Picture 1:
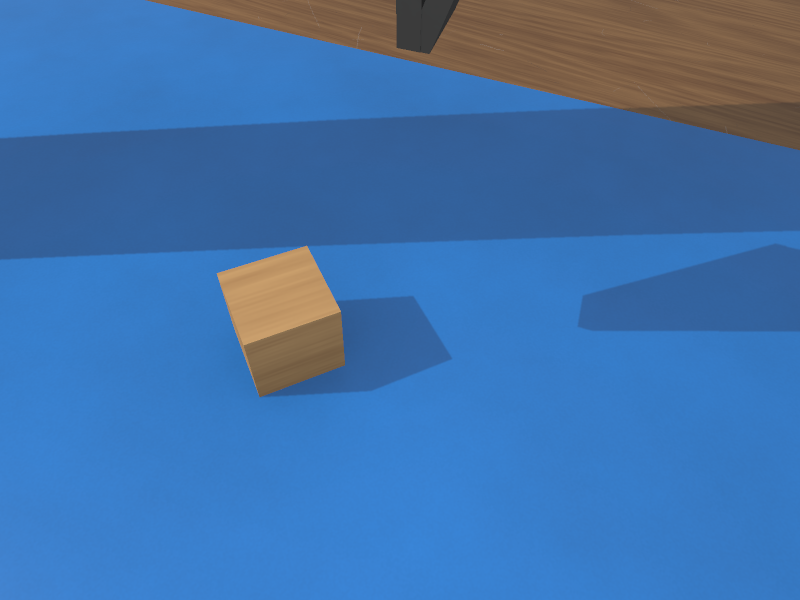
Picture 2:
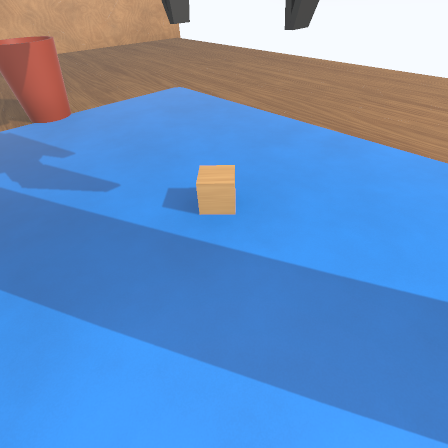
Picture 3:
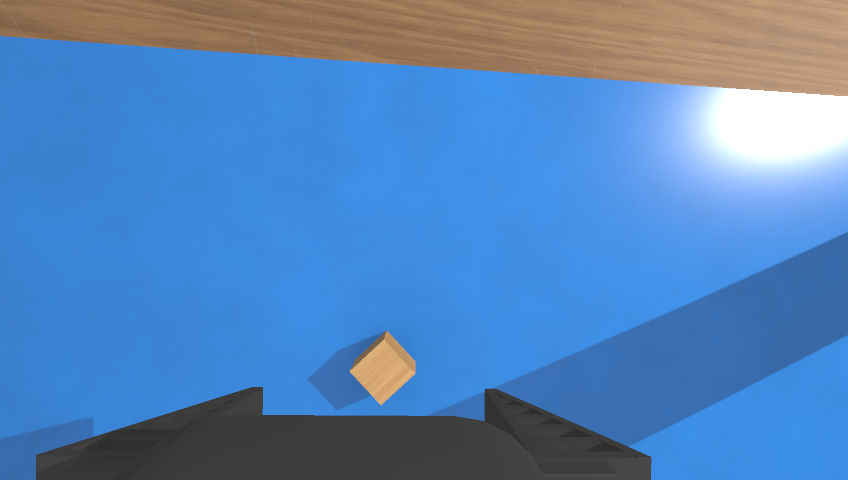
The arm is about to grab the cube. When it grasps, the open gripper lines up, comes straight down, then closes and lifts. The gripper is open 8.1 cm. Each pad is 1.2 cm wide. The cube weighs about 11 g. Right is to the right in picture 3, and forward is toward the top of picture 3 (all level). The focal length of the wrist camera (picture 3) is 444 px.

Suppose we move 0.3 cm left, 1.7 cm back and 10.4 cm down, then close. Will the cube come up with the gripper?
Yes
